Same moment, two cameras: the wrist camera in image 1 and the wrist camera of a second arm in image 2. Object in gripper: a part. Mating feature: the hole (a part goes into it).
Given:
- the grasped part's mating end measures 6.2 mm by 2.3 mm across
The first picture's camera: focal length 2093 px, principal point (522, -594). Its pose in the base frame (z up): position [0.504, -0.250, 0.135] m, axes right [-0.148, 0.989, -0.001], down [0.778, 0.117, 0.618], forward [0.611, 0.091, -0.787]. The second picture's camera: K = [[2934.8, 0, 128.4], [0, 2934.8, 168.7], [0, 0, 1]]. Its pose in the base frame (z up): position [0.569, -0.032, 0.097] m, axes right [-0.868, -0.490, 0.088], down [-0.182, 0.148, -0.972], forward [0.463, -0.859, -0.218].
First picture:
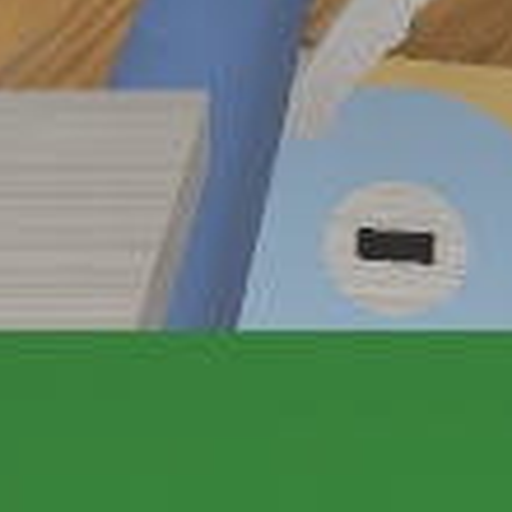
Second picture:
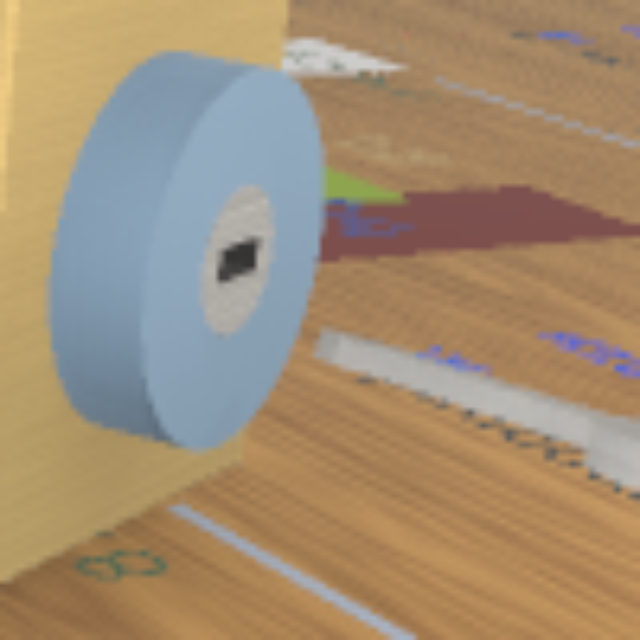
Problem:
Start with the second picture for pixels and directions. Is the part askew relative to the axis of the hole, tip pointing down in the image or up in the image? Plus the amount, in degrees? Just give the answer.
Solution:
up, 4 degrees

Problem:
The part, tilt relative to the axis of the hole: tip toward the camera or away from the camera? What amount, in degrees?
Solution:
away, 16 degrees

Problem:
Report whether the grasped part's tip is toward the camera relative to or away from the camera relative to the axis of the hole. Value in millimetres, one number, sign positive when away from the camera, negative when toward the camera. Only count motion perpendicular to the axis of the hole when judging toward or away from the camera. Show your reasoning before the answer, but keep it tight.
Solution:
The second picture: tip at (324, 343), hole at (238, 259)
The first picture: tip at (305, 126), hole at (396, 246)
Let g be the gap along the axis, d the offset away from the second picture's camera, and s the offset downward in the second picture
s ≈ 5.1 mm
In the second picture it looks 8.4 mm out along the axis: 0.91 g + 0.42 d - 0.01 s = 8.4
In the first picture it looks -9.7 mm across the axis (right is positive): -0.99 d + 0.14 s = -9.7
Solving: g = 4.4 mm, d = 10.5 mm
So: +10.5
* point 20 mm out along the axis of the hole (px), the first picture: (424, 110)
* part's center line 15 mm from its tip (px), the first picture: (370, 32)
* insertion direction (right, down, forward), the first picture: [-0.15, 0.78, 0.61]
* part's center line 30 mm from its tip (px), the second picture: (623, 440)
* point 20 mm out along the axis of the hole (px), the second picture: (469, 311)
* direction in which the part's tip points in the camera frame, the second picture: [-0.70, -0.20, 0.69]
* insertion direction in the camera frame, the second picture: [-0.87, -0.18, 0.46]
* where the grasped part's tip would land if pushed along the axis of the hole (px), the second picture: (277, 332)
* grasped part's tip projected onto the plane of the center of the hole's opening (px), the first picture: (300, 154)

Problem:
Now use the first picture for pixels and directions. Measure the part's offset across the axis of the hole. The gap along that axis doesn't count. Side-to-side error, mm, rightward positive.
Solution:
-9.4 mm

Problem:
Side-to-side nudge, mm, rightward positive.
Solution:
9.4 mm
